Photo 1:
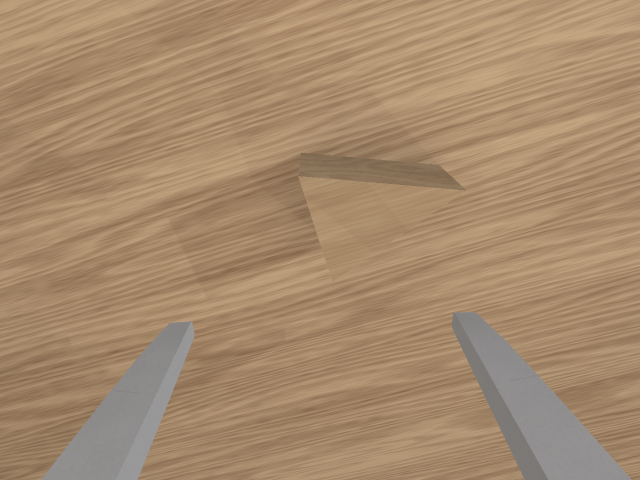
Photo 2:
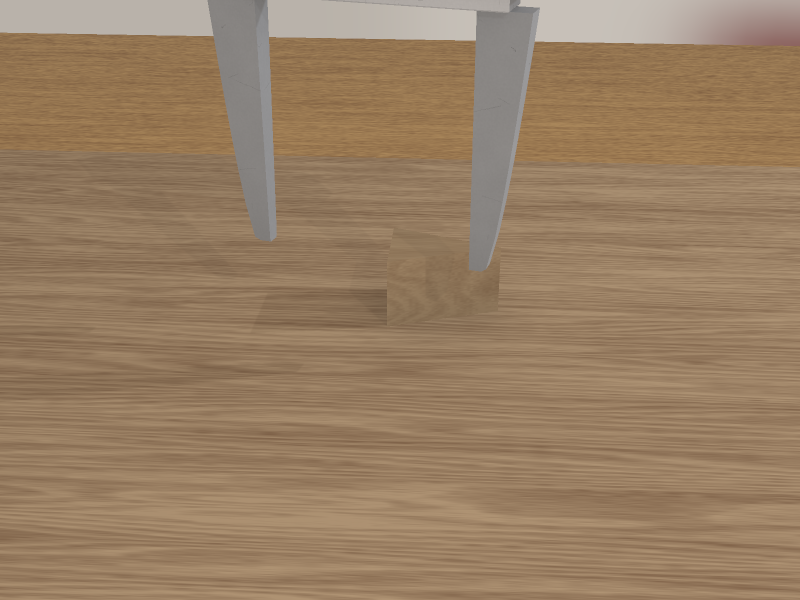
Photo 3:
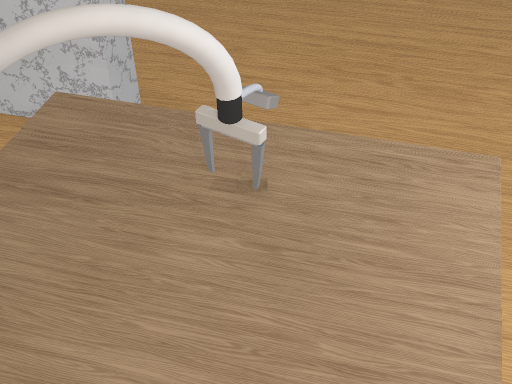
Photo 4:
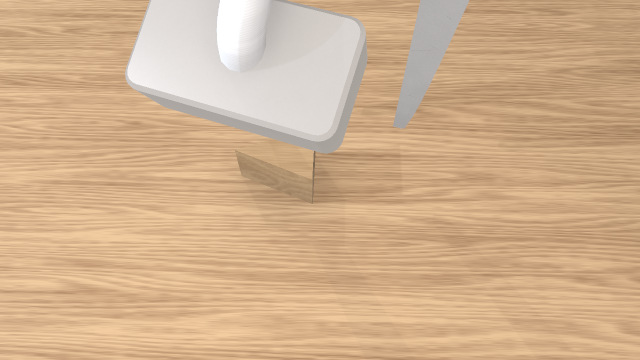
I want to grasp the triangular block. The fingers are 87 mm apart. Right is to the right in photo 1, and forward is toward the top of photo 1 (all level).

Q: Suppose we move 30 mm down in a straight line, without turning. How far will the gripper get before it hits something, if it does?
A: All the way
